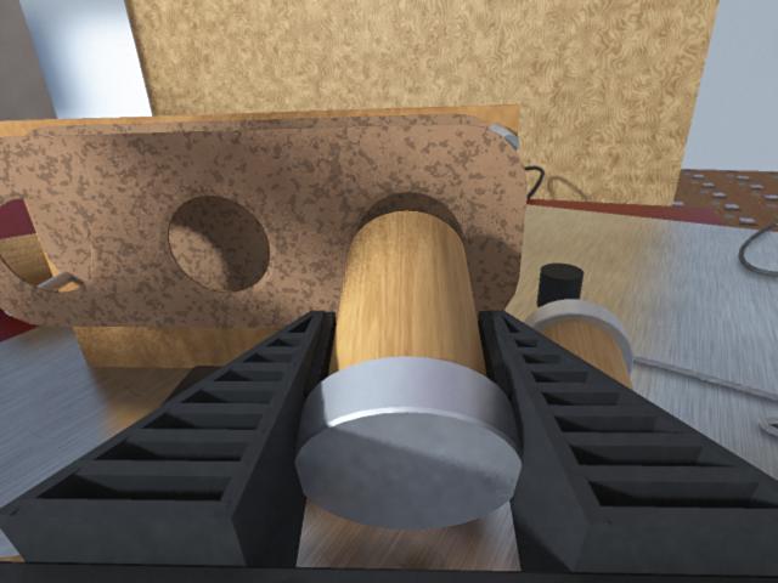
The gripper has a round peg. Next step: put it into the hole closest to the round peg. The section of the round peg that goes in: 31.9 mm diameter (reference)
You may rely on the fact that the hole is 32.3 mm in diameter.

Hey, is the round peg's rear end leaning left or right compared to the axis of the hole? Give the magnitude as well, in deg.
4° right

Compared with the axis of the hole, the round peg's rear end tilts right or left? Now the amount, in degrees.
4° right

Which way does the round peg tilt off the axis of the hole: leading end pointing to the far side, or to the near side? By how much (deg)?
13° to the near side

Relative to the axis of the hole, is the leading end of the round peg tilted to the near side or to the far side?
near side
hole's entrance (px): [408, 246]
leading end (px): [406, 262]
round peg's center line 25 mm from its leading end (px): [406, 326]
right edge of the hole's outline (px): [463, 252]
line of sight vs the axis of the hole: 21°
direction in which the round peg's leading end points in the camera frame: [0.03, -0.63, 0.78]
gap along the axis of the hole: 12.5 mm
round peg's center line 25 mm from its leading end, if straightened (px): [401, 305]
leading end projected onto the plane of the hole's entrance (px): [408, 246]
